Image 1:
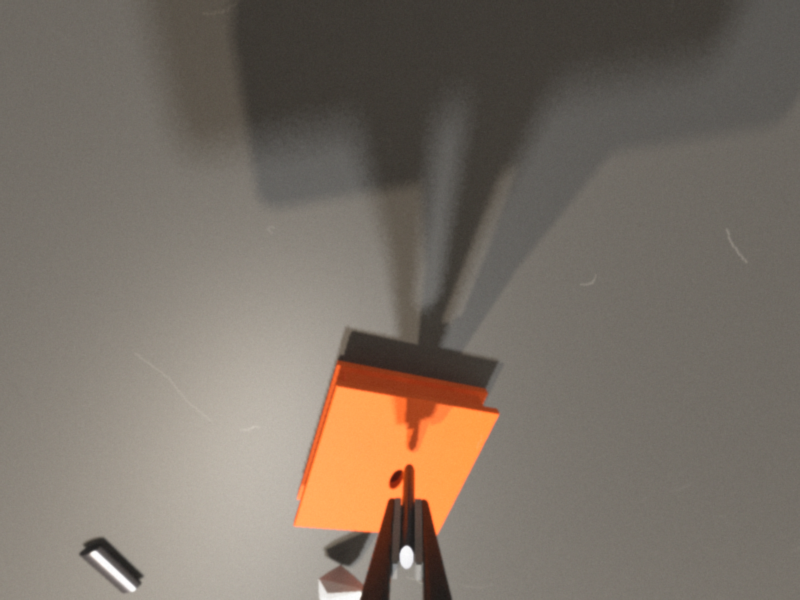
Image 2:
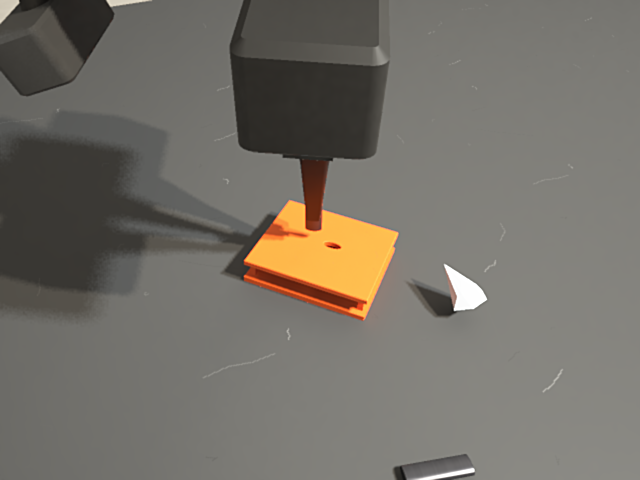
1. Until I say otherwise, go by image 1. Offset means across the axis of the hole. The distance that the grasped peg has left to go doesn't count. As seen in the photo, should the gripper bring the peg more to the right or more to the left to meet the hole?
It should bring it more to the left.
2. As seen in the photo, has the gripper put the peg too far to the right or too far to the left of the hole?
It has put it too far to the right.
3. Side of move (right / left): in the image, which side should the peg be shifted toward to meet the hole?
Left
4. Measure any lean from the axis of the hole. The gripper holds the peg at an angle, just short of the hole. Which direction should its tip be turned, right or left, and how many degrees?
Left, 10 degrees
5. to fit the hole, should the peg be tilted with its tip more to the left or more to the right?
left
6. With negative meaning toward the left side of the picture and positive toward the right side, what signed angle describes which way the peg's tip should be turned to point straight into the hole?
-10°
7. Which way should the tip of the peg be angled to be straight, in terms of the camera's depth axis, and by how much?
Toward the camera, 5°
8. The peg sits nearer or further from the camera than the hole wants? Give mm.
Nearer, 10 mm.
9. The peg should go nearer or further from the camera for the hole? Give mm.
Further, 10 mm.
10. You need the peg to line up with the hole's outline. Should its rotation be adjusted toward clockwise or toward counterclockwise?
It should be adjusted toward clockwise.
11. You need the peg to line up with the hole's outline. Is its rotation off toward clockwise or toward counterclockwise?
It's off toward counterclockwise.
